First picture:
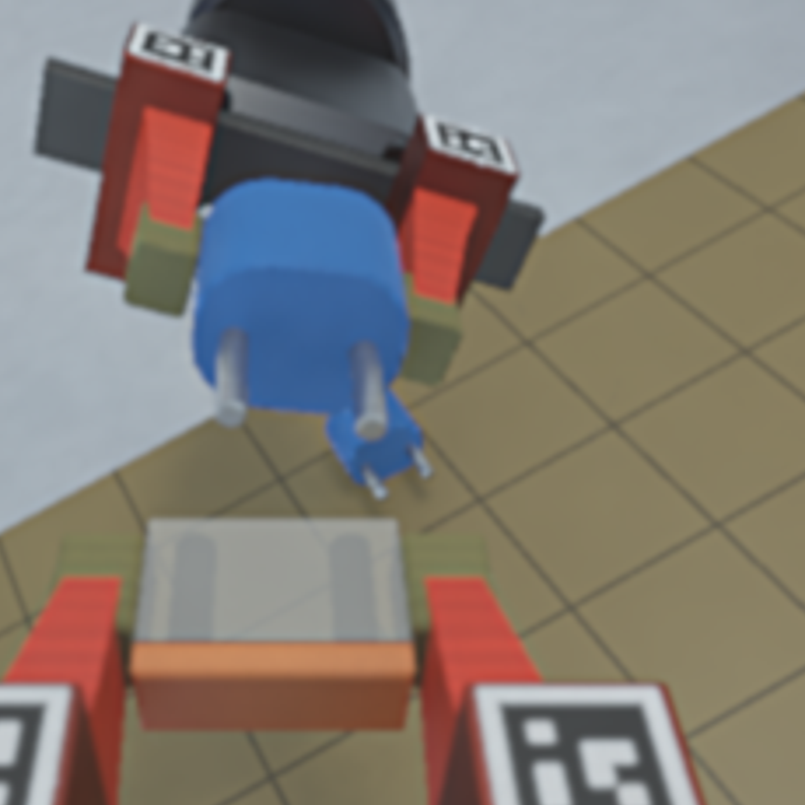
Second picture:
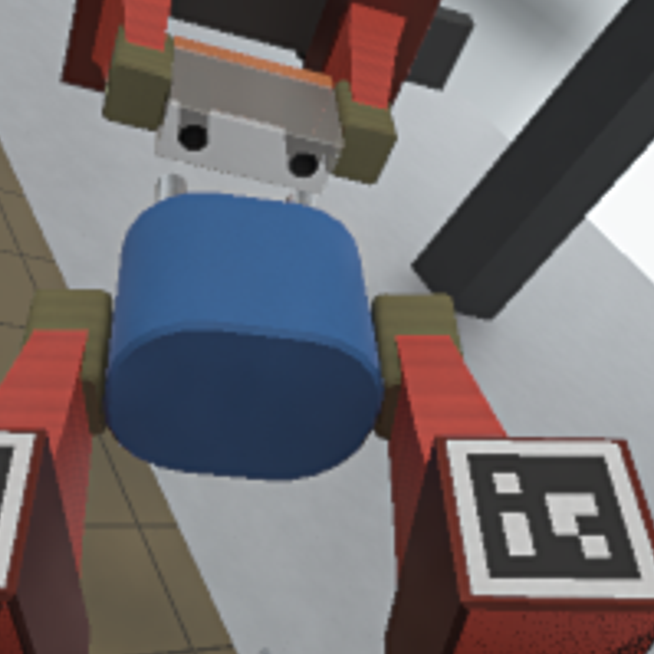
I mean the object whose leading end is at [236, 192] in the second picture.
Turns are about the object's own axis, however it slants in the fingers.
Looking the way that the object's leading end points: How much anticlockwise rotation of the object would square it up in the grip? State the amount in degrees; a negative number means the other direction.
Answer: 9
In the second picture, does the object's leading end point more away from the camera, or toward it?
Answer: away
